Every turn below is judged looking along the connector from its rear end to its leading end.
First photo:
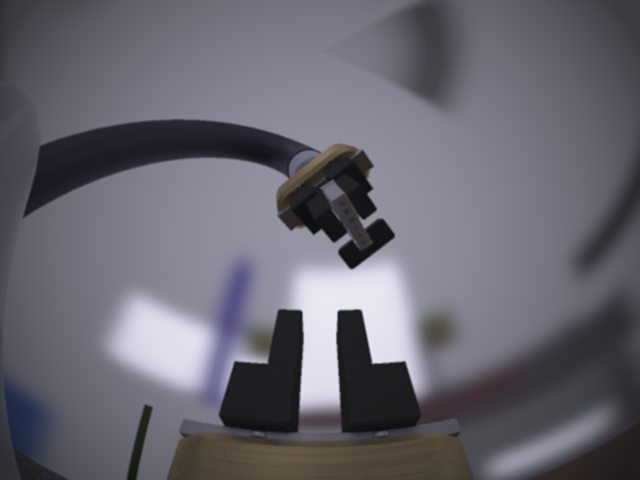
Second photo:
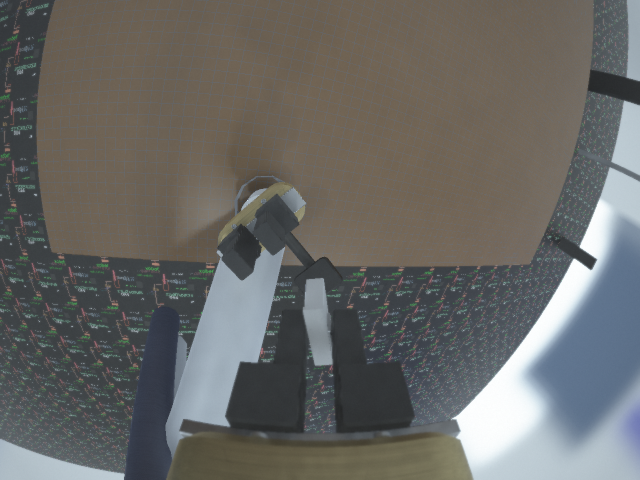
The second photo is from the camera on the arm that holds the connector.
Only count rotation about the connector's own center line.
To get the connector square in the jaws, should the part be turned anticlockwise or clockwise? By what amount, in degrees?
6.4° clockwise
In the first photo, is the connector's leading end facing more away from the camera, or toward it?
Toward
